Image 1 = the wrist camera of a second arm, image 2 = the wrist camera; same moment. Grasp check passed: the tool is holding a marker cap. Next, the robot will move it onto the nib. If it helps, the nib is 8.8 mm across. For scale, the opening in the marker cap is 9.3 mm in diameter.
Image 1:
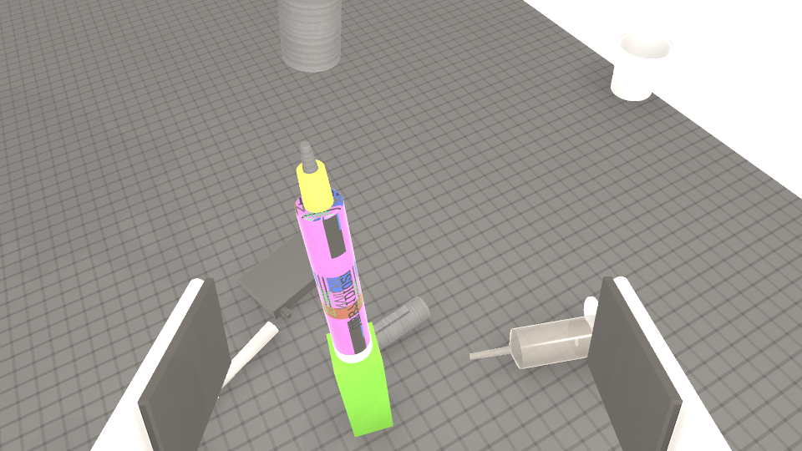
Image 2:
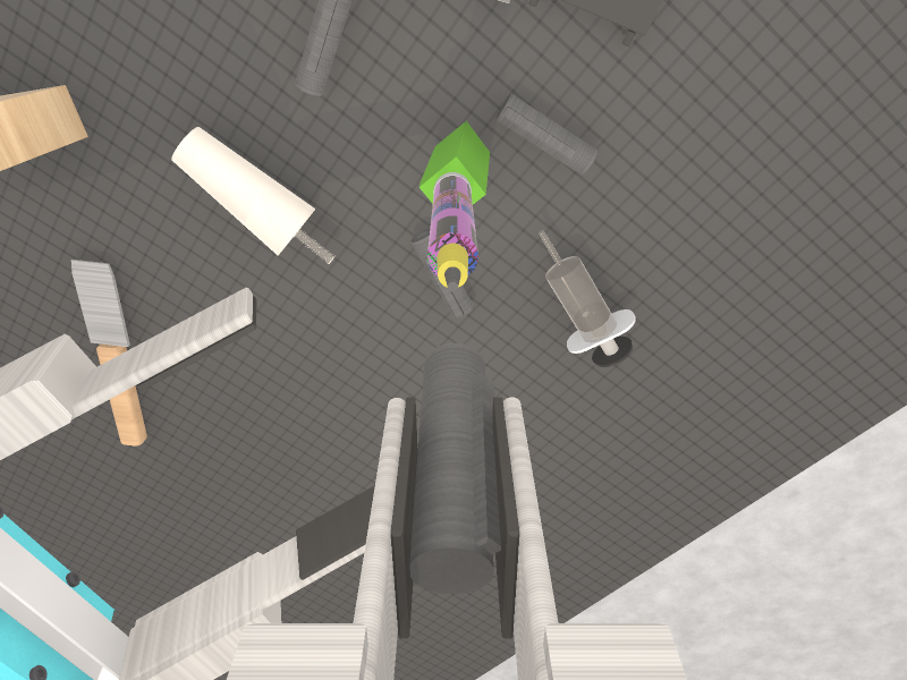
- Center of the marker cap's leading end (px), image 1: (311, 55)
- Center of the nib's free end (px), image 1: (304, 144)
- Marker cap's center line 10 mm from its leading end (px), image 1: (310, 15)
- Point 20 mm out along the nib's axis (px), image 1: (288, 77)
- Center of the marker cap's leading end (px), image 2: (454, 365)
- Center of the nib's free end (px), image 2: (452, 286)
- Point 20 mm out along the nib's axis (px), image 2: (452, 321)
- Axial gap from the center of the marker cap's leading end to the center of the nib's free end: 26.6 mm
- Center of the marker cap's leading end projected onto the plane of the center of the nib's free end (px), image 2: (454, 314)
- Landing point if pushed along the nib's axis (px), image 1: (330, 148)

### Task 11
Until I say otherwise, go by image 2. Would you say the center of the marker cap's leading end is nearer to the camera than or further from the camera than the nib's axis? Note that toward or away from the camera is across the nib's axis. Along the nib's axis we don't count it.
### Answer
Further

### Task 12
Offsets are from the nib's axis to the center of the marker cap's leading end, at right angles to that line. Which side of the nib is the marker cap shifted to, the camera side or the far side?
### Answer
The far side, 7.7 mm.

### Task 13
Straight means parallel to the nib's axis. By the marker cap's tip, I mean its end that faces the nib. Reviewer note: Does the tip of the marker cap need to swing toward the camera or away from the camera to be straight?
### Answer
The tip needs to swing 11° away from the camera.

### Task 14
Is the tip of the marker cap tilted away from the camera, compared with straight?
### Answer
No

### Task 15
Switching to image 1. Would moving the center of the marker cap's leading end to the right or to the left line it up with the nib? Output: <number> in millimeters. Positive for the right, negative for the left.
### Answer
-6.3
